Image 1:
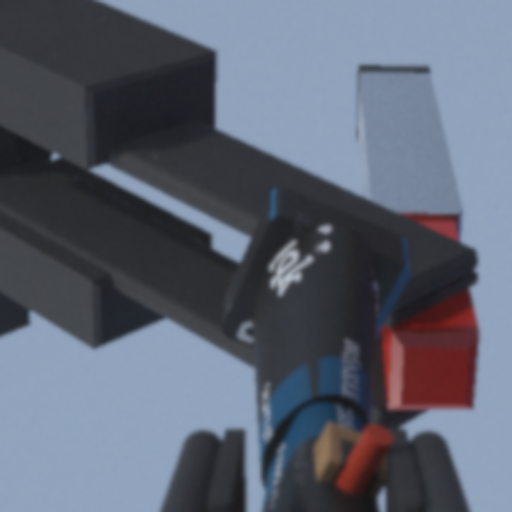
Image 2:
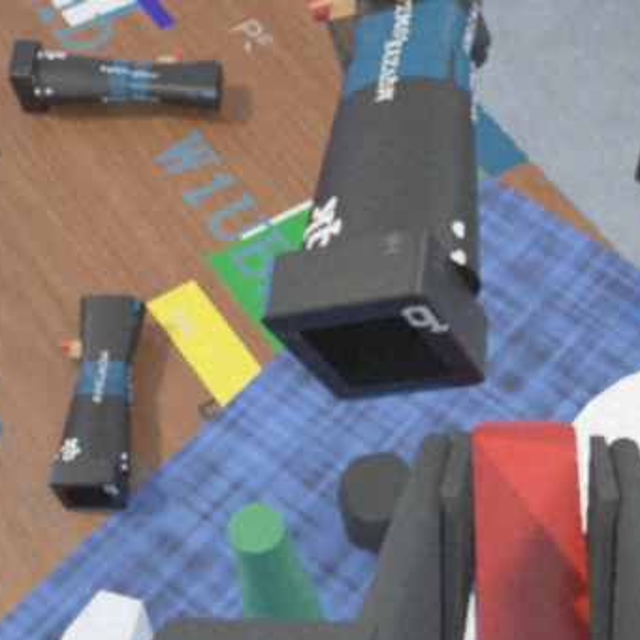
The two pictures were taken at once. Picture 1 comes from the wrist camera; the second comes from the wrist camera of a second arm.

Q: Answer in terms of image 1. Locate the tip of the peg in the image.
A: (434, 376)
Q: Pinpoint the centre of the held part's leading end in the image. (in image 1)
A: (314, 270)
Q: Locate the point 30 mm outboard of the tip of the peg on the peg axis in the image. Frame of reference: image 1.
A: (450, 484)
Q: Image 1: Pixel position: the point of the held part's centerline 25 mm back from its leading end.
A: (314, 367)
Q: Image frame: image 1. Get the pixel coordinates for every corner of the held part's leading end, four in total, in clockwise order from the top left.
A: (275, 182), (410, 237), (350, 350), (221, 302)
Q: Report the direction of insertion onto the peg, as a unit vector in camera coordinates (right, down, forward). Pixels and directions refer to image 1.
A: [-0.03, -0.57, 0.82]
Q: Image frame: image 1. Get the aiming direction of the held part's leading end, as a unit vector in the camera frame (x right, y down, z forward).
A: [-0.03, -0.65, 0.76]
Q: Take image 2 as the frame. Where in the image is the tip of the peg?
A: (520, 438)
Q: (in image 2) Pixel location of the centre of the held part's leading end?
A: (376, 353)
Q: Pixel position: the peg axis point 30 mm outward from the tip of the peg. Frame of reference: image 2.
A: (511, 253)
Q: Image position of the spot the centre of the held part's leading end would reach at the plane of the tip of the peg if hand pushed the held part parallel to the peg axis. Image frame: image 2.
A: (376, 368)
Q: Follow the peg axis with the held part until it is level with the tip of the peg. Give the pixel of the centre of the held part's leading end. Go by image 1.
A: (314, 264)
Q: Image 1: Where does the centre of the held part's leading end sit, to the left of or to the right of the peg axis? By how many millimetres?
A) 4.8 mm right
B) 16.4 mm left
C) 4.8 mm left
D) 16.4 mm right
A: B
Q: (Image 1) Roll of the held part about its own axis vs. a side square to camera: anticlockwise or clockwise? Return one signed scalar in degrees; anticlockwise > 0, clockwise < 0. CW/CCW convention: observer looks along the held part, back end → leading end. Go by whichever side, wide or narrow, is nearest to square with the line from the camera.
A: -24
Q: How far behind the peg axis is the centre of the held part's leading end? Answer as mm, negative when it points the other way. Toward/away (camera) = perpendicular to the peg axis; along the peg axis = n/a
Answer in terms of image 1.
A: -20.1
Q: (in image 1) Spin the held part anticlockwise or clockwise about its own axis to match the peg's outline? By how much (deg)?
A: Anticlockwise, 23°
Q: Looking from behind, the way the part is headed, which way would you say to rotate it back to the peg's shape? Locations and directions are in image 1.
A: Counterclockwise.
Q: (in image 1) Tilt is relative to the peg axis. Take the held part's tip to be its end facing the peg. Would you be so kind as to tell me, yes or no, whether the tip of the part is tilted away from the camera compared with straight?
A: No
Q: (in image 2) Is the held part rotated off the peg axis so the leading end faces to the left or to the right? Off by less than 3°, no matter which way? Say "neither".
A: Left
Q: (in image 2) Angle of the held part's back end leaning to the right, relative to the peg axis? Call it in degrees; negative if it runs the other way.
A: +5
